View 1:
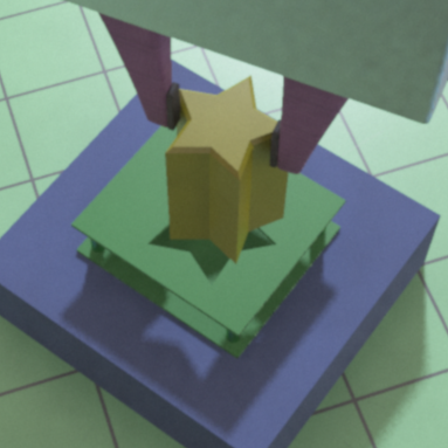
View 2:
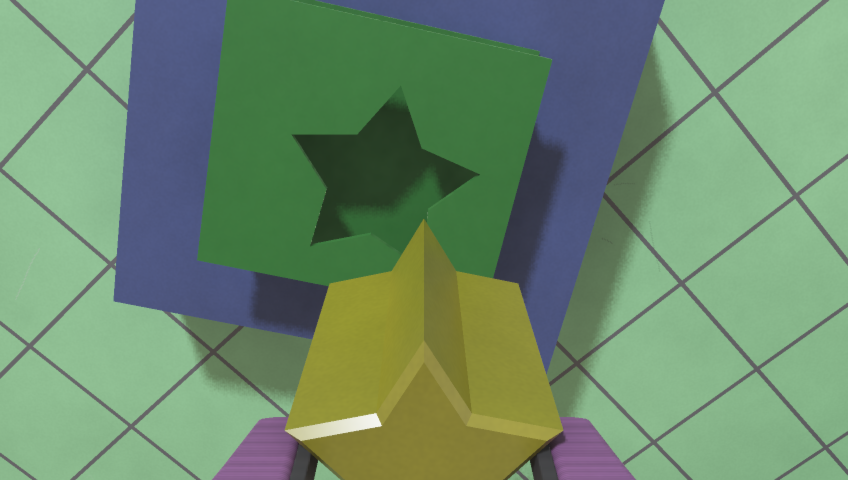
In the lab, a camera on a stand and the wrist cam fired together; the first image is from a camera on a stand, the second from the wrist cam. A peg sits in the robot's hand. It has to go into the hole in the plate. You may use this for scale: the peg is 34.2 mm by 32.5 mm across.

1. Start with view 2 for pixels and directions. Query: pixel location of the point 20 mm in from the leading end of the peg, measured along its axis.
(423, 363)
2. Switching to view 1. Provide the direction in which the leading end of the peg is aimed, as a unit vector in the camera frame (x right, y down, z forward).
[0.03, 0.48, 0.87]
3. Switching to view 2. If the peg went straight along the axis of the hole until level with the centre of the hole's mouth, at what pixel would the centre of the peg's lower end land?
(423, 242)
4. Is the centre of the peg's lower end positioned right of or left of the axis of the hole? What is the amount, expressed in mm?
Right, 11.0 mm
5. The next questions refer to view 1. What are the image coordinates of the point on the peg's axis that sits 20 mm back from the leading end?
(223, 178)
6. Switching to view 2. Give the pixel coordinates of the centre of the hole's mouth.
(380, 184)
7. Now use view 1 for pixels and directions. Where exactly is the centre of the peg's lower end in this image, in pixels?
(222, 214)
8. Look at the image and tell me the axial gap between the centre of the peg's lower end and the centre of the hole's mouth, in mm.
35.0 mm
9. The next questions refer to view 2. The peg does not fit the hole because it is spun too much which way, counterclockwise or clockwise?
counterclockwise
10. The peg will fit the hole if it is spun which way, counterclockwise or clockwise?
clockwise
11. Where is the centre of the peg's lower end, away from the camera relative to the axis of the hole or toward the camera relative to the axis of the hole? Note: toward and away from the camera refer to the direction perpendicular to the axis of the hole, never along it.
Away
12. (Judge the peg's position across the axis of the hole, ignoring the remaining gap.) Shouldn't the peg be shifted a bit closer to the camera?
Yes
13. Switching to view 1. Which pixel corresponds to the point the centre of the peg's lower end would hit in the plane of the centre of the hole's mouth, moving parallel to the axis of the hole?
(221, 270)
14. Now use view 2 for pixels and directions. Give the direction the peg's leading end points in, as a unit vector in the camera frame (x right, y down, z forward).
[0.00, -0.35, 0.94]
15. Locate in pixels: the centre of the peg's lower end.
(423, 308)
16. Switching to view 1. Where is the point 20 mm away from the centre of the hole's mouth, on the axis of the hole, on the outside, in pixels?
(212, 193)
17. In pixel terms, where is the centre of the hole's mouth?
(212, 225)
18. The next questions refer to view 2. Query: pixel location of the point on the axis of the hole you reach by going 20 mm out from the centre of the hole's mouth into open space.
(375, 211)
